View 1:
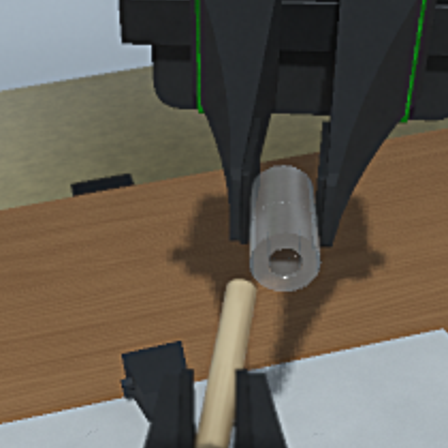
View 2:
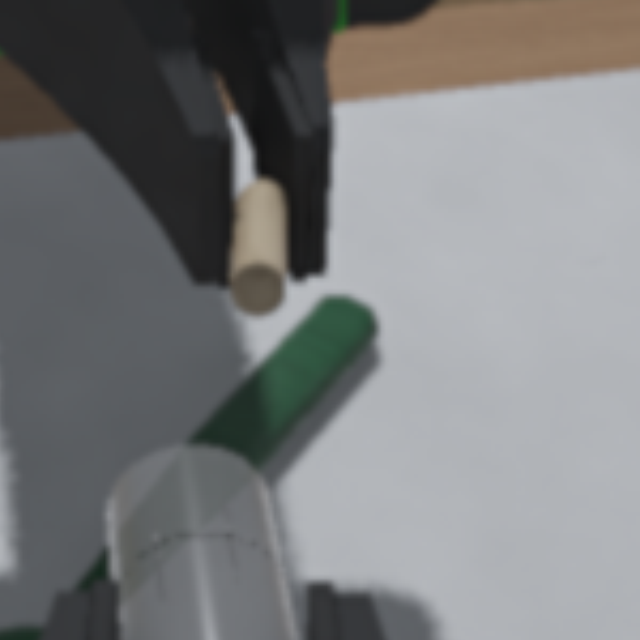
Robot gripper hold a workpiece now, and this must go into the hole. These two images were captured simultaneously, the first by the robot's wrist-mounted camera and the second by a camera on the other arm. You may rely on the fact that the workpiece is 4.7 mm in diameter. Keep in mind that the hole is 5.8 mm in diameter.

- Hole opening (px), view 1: (285, 263)
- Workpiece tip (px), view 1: (241, 289)
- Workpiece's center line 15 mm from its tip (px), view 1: (226, 370)
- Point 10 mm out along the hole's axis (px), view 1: (286, 297)
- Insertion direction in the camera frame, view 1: [0.05, -0.66, 0.75]
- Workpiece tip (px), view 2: (258, 290)
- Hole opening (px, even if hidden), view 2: (188, 510)
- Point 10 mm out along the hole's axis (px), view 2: (178, 434)
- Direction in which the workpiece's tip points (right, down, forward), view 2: [-0.03, 0.44, -0.90]
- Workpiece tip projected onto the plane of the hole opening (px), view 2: (288, 421)
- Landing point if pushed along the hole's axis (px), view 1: (243, 224)

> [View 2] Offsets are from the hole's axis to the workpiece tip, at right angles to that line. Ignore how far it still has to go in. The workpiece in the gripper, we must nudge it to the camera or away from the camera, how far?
Away from the camera, 6.7 mm.

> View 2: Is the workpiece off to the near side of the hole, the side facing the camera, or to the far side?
near

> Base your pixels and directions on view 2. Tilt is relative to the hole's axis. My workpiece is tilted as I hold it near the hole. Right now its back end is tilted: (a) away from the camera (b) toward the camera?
a

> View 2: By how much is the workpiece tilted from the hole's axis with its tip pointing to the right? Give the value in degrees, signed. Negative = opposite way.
-5

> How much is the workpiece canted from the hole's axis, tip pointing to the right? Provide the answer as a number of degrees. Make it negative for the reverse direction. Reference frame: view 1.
8

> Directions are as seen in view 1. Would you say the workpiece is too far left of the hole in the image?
Yes

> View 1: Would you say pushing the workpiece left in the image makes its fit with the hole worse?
Yes
